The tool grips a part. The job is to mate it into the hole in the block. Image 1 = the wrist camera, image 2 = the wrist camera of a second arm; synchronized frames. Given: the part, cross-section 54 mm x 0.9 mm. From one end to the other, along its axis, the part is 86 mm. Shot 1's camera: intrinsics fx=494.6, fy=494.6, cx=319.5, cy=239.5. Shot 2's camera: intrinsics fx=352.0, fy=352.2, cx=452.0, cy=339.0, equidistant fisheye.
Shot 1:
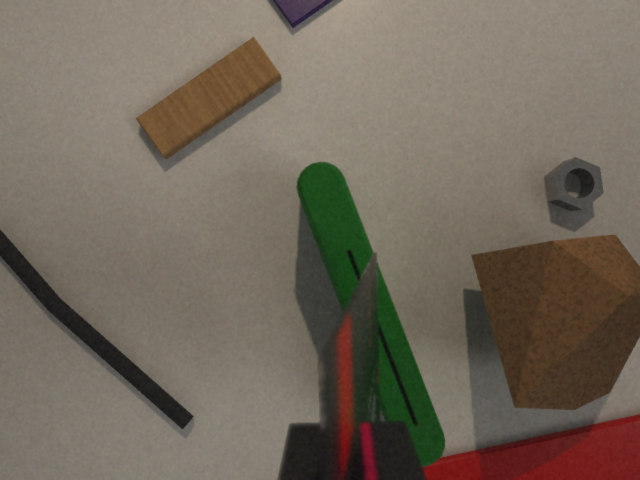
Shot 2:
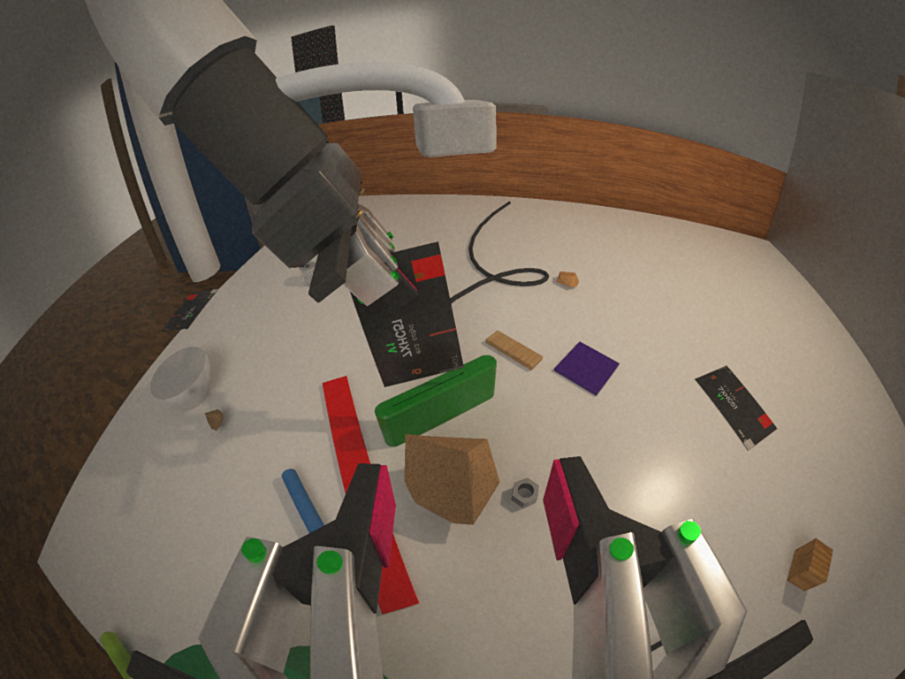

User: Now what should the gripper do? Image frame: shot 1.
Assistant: Swing the part's tail end 10.2° right and 6.4° up in the image, pivoting on its tip. Twist it 19.9° counterclockwise, as seen from its tail end. Move the part 2.6 mm right and 2.1 mm up in the image. Then guide it straight in.
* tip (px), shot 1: [377, 351]
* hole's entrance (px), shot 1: [382, 338]
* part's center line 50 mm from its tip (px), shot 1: [361, 443]
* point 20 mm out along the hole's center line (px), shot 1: [393, 352]
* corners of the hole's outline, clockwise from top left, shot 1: [347, 254], [351, 253], [417, 421], [413, 423]
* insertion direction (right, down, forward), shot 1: [-0.01, 0.02, 1.00]
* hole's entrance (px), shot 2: [428, 389]
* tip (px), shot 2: [424, 377]
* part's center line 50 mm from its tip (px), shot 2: [405, 311]
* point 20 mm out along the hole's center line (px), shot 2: [426, 368]
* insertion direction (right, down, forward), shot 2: [0.04, 0.74, 0.67]
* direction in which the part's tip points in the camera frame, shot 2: [0.18, 0.82, 0.54]
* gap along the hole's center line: 9.1 mm
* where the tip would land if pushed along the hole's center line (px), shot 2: [425, 386]
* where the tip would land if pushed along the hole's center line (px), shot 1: [373, 345]
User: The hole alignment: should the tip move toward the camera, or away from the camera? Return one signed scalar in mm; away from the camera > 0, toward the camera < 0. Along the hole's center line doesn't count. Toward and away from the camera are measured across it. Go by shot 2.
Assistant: -2.6
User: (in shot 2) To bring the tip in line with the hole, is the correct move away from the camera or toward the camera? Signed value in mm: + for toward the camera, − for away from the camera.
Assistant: 2.6
